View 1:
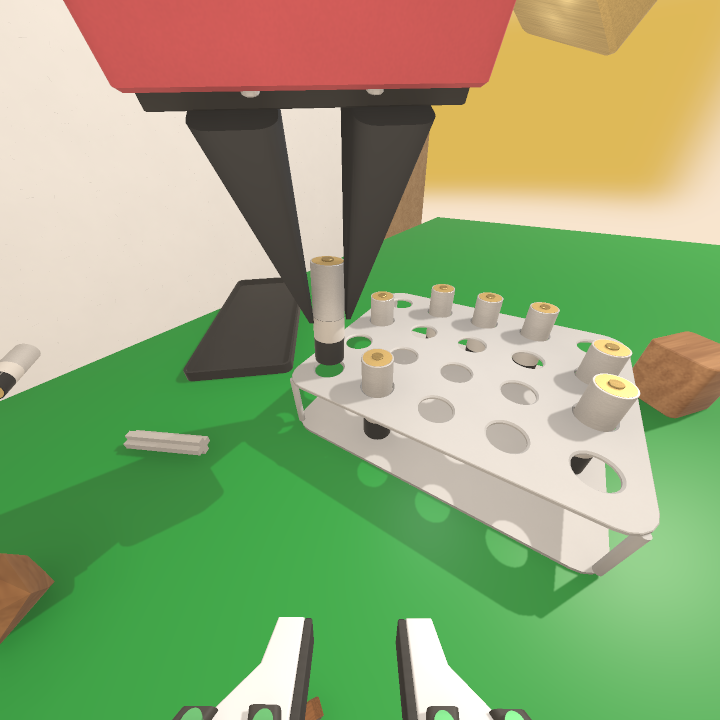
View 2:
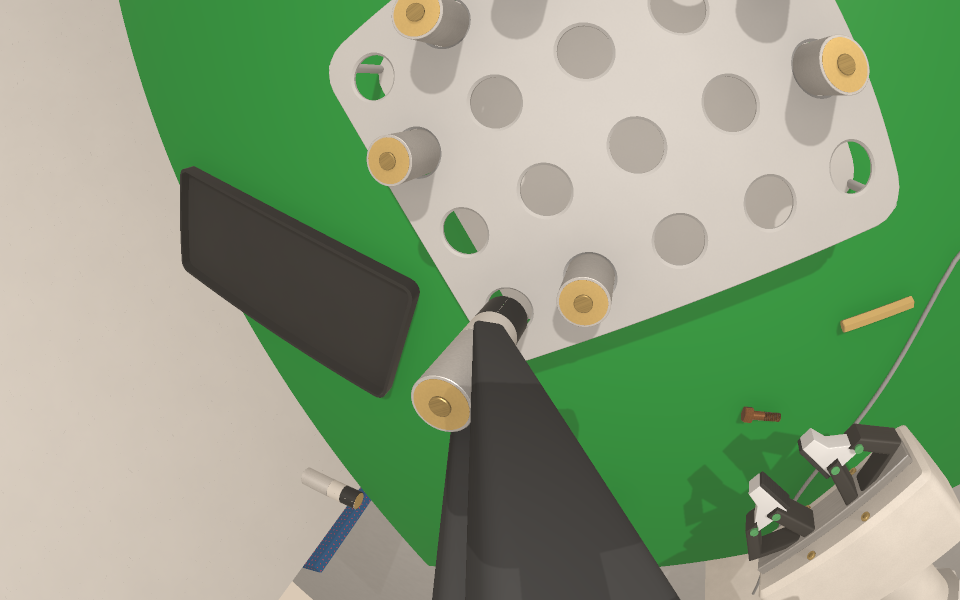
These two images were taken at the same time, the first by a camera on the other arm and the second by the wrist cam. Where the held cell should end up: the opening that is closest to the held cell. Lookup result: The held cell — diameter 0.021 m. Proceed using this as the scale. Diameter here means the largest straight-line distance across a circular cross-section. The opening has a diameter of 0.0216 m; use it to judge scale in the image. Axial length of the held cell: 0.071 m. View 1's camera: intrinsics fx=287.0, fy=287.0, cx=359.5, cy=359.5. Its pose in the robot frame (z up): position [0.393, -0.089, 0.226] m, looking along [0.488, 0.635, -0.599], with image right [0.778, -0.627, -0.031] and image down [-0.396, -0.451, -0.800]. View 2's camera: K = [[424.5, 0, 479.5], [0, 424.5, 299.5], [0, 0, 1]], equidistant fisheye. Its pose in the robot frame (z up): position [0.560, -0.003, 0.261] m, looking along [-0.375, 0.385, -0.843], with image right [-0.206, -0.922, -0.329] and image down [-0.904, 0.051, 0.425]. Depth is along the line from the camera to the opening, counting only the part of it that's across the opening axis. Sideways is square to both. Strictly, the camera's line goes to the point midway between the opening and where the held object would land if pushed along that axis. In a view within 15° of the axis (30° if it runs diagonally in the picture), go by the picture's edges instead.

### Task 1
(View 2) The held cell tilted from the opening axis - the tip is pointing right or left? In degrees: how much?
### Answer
right, 2 degrees
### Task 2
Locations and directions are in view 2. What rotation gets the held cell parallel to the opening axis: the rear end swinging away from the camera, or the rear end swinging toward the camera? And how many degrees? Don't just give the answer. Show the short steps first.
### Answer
If it were straight, the held cell would be seen about 33° from end-on
It's seen about 28° from end-on
Its rear end leans 33 - 28 = 5° toward the camera, so its tip points away from the camera
So: away, 5 degrees
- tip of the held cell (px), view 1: x=329, y=357
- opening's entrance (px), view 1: x=329, y=367
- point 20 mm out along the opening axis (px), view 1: x=326, y=345
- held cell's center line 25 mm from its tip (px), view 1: x=329, y=327
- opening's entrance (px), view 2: x=508, y=310
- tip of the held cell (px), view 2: x=504, y=317
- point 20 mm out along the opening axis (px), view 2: x=496, y=331
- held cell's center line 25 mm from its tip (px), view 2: x=487, y=342
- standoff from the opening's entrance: 9.2 mm
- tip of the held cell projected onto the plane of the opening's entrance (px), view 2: x=510, y=308
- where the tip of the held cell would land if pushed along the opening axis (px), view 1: x=330, y=367
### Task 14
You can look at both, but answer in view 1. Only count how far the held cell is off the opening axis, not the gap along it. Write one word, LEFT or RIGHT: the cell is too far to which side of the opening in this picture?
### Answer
RIGHT
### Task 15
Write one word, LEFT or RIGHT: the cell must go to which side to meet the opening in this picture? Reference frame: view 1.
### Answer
LEFT
